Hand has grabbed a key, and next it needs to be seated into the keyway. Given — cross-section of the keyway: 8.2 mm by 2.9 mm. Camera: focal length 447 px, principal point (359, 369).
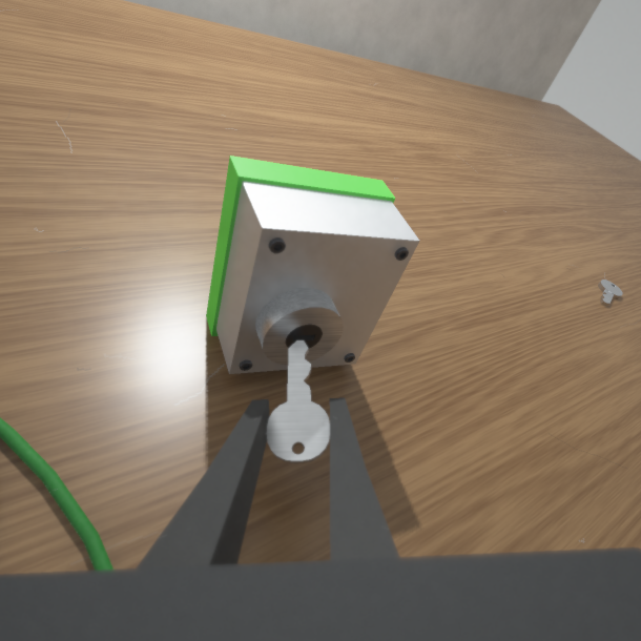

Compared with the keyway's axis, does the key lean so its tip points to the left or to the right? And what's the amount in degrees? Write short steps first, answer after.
Tip at (300, 342)
30 mm back along its center line: (299, 423)
If it were straight, that would be at (329, 411)
The difference has a component of 32.9 px to the left
At about 3.14 px/mm, that's 32.9 / 3.14 = 10.5 mm
Its tail end leans asin(10.5 / 30) = 20° that way, so its tip points to the right
Final answer: 20° right
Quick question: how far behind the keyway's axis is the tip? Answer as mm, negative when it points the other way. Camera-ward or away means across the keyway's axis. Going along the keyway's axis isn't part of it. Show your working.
Tip at (300, 342), keyway at (304, 338)
Gap along the axis ≈ 2.3 mm
Pushed straight in, it lands at (298, 337)
Its miss has a component of 2.4 px toward the viewer
Scale that way ≈ 1.75 px/mm
Offset = 2.4 / 1.75 = 1.4 mm
Final answer: -1.4
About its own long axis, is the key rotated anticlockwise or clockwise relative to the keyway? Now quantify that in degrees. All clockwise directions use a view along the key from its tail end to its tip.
21° anticlockwise
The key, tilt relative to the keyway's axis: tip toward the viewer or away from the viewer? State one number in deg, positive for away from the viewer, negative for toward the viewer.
-7
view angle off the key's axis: 61°
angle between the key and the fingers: 45°
